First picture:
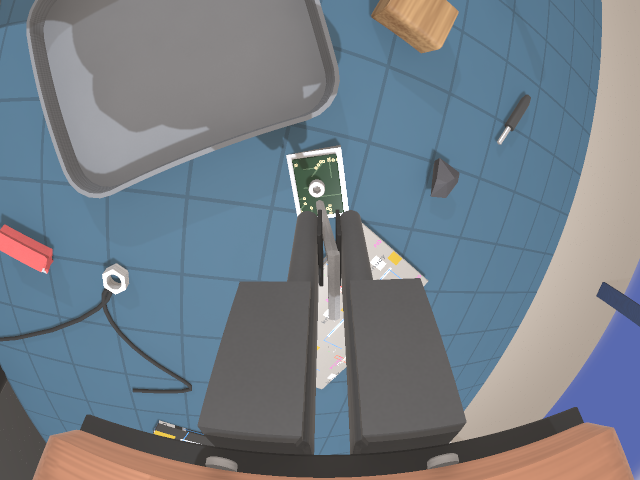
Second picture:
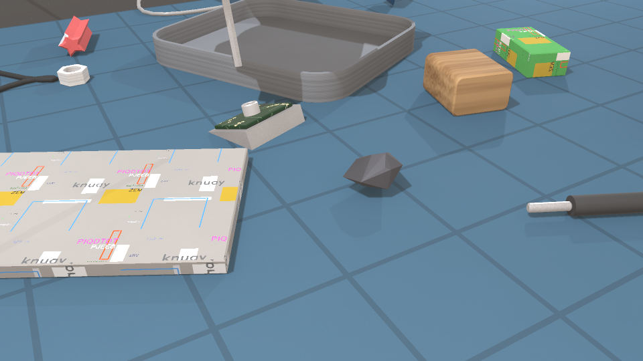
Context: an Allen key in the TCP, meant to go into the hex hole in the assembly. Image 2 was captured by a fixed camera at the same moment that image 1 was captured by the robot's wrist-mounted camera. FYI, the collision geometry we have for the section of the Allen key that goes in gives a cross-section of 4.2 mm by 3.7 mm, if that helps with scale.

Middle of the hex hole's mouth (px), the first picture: (316, 189)
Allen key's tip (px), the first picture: (319, 203)
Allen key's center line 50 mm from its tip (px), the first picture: (329, 242)
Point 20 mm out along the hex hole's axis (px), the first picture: (314, 201)
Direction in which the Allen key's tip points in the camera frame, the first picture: [-0.07, -0.38, 0.92]
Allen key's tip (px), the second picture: (238, 66)
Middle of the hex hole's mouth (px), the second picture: (249, 103)
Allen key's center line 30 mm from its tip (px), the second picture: (226, 7)
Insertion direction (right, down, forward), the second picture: [0.24, 0.90, 0.35]
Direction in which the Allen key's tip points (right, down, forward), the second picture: [0.13, 0.91, 0.39]
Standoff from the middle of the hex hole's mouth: 20.6 mm
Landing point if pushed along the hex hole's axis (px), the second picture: (250, 103)
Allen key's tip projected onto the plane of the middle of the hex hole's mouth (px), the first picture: (320, 191)
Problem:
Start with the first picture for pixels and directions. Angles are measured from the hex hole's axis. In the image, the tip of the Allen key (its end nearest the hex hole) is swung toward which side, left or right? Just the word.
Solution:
left
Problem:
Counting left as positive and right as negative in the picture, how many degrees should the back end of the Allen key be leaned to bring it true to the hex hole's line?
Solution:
5°
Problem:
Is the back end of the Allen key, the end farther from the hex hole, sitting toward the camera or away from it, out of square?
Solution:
Toward the camera
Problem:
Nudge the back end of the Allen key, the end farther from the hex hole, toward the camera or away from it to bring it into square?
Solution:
Away from it
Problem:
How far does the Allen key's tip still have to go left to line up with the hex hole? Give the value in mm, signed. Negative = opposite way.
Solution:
2.5
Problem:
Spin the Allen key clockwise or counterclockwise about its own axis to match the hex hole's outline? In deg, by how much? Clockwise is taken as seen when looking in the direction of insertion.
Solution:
Hard to tell from this view: probably between 21° clockwise and 11° counterclockwise. I'd look again from closer, or from another side.
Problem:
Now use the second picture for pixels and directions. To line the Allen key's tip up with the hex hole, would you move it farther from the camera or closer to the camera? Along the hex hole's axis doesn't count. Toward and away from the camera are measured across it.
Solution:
Farther
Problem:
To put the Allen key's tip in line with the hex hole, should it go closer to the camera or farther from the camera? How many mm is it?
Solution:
Farther, 2.5 mm
